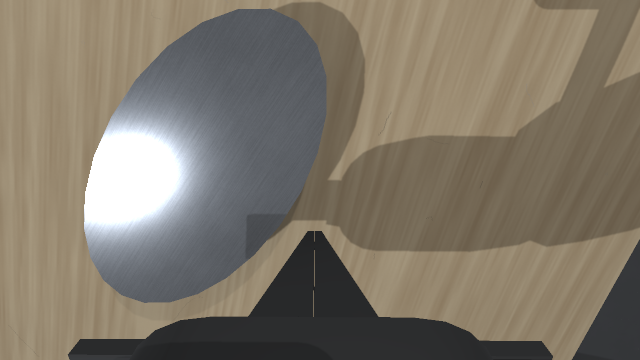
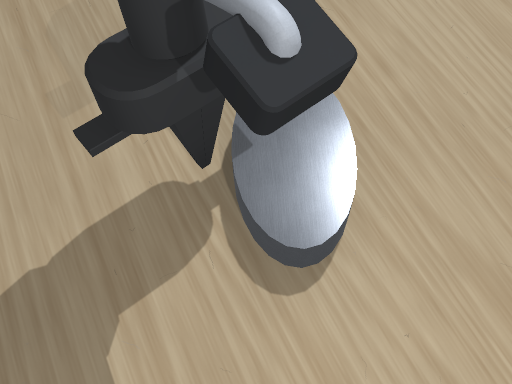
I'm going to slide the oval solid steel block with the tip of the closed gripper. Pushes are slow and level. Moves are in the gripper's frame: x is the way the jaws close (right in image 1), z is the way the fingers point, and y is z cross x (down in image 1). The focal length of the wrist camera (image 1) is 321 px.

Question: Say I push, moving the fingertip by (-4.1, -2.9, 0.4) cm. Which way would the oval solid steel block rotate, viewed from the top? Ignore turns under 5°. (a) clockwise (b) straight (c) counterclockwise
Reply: b
